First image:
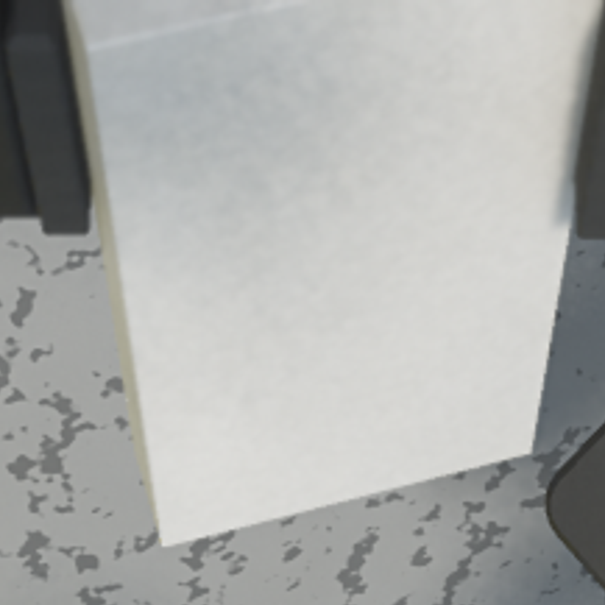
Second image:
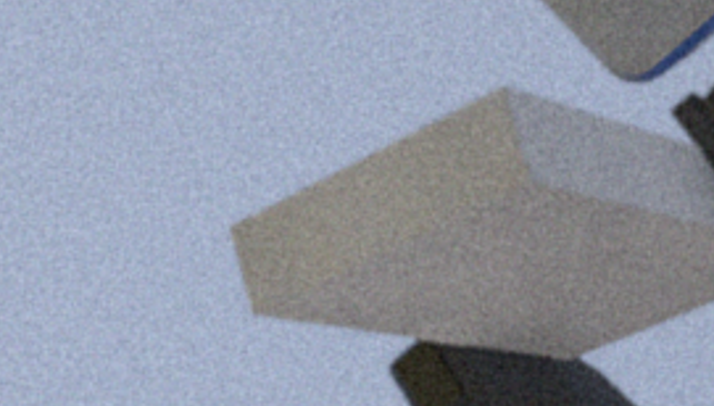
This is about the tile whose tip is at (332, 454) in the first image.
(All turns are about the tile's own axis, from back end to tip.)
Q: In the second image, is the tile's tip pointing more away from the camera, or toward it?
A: Toward
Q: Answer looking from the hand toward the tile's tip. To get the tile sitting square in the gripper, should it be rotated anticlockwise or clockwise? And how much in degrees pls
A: 17 degrees clockwise
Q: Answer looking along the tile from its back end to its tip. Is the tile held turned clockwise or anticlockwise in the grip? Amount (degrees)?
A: 17 degrees anticlockwise
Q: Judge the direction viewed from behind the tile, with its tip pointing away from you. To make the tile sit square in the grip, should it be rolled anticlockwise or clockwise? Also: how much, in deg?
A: 17 degrees clockwise
